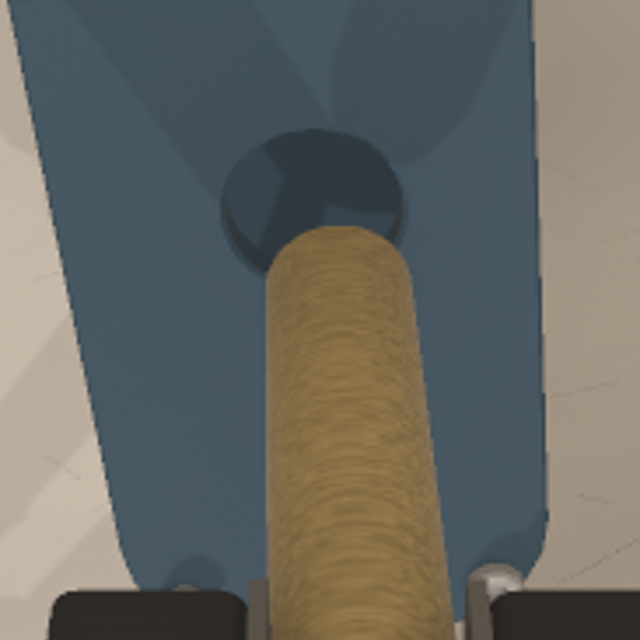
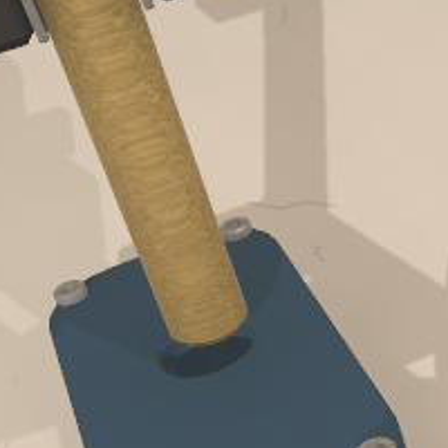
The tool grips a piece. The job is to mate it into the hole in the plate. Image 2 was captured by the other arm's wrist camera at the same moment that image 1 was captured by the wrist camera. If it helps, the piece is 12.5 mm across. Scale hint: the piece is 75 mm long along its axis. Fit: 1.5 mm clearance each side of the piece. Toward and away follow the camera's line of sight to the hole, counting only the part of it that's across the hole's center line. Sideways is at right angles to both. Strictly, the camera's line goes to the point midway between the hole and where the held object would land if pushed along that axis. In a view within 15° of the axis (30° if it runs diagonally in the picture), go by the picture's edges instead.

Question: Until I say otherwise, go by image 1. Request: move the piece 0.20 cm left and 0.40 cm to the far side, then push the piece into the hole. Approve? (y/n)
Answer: No. That move goes the wrong way. Move the piece 0.20 cm left and 0.40 cm to the near side. Then push it straight in.
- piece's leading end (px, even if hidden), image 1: (337, 280)
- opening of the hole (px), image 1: (314, 212)
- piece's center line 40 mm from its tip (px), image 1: (356, 567)
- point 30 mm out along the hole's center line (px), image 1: (314, 412)
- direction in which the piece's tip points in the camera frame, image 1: [-0.02, -0.60, 0.80]
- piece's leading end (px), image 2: (211, 328)
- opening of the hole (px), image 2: (206, 346)
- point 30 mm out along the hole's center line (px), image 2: (136, 178)
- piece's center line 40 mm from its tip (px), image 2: (118, 80)
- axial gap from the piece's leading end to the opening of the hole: 0.49 cm
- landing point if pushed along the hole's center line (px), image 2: (222, 354)
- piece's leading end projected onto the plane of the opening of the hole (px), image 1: (337, 251)

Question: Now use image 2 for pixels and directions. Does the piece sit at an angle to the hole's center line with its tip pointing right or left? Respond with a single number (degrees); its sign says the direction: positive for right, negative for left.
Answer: -1

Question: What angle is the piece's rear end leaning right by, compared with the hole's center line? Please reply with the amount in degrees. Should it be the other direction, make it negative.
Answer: +1

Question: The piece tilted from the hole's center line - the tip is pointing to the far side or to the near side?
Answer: near side

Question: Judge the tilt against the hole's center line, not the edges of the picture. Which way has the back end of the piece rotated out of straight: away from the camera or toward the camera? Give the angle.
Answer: Away from the camera, 2°
